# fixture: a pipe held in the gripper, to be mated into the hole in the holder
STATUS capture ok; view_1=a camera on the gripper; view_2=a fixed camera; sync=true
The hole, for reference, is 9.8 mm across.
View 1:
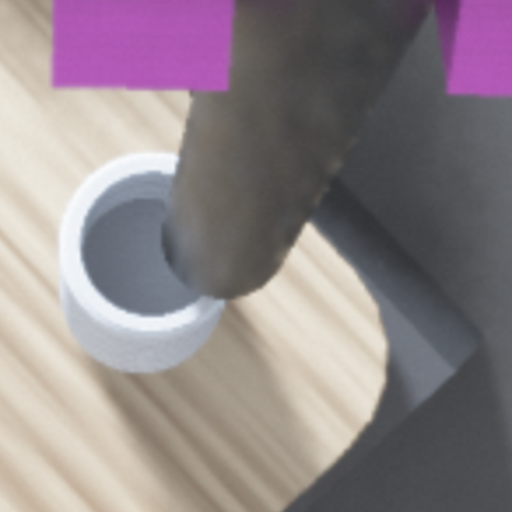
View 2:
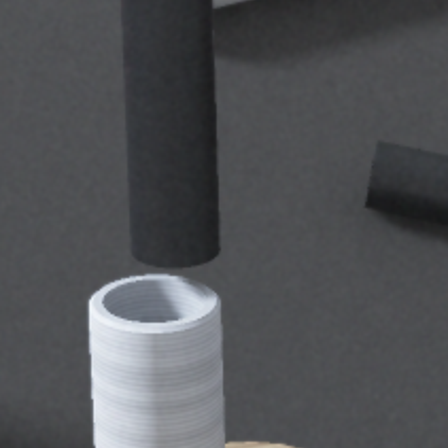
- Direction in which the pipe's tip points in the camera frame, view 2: [0.06, 0.96, 0.27]
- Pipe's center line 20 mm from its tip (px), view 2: [168, 50]
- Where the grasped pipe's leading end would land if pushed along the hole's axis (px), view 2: [176, 281]
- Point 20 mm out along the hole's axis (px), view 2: [146, 99]
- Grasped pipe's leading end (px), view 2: [175, 250]
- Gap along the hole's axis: 3.2 mm
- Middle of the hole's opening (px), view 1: [152, 244]
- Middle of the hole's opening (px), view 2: [154, 300]
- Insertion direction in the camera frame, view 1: [0.02, -0.05, 1.00]
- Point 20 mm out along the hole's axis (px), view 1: [163, 191]
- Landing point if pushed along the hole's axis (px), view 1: [222, 242]

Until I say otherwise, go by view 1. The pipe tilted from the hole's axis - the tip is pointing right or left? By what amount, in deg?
0.0°
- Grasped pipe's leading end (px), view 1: [225, 235]
